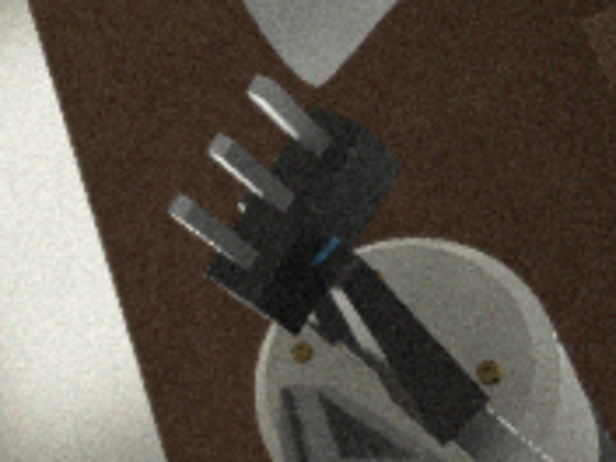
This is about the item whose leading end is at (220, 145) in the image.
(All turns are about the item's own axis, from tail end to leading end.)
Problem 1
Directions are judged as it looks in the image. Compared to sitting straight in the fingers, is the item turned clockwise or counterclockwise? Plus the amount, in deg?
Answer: 9° counterclockwise

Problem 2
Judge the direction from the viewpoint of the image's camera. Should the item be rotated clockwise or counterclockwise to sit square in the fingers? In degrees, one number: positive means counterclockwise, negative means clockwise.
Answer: -9

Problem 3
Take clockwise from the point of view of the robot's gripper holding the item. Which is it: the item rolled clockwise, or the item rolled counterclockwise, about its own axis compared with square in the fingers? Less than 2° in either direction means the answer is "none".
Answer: Clockwise
